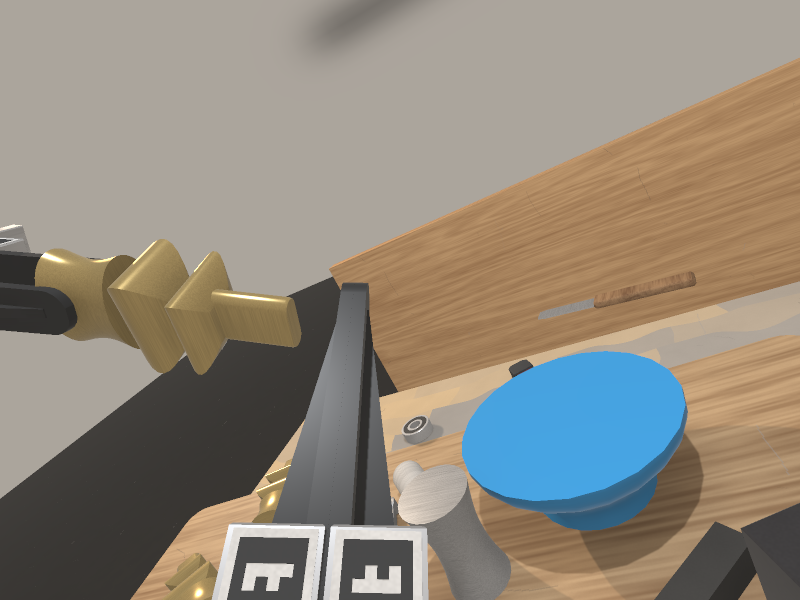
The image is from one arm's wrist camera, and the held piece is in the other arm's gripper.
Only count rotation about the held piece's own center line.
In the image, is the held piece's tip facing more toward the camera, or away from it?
toward
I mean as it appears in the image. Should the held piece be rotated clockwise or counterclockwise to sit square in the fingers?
clockwise
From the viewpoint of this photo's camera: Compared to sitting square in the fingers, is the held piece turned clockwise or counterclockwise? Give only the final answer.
counterclockwise
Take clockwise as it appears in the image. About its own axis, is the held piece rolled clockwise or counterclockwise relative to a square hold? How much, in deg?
counterclockwise, 18°
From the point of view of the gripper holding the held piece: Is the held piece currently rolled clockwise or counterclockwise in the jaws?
clockwise
